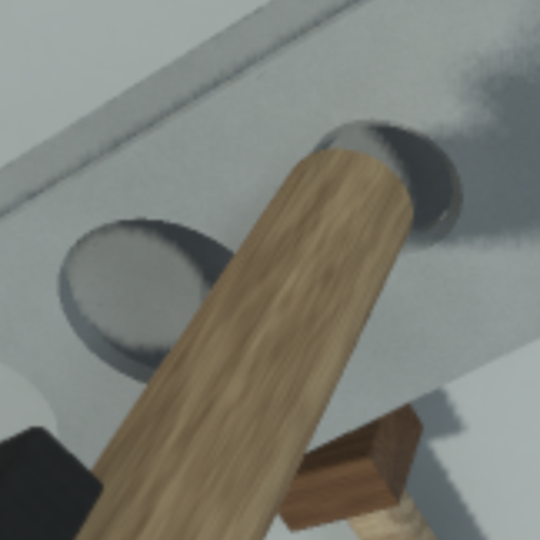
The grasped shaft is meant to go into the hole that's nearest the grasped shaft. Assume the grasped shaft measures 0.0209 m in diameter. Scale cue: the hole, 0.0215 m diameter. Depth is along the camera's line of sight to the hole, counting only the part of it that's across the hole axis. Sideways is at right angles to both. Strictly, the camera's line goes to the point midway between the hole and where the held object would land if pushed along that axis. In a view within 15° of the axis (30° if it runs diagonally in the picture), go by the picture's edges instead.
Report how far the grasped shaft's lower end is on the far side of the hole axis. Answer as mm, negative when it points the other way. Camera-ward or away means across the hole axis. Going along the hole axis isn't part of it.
4.0
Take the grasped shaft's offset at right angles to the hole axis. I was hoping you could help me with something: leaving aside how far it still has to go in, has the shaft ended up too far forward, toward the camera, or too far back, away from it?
back
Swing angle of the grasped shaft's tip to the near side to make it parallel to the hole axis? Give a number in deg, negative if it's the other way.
1
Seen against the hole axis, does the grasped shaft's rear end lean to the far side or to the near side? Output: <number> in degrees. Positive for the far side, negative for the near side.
-1
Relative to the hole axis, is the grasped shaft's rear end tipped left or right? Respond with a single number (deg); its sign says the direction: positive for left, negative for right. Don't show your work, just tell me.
2
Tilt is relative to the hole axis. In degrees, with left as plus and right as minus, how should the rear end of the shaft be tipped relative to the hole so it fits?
-2°
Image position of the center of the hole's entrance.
[384, 189]
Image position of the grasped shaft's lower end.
[350, 203]
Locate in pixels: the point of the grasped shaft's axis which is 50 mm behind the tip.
[247, 385]
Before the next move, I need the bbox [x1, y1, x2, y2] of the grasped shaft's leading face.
[291, 151, 408, 252]
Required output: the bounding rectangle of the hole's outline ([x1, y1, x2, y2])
[318, 131, 450, 244]
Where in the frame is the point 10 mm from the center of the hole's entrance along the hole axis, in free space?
[370, 220]
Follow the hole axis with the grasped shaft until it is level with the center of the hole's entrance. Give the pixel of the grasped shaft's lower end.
[353, 197]
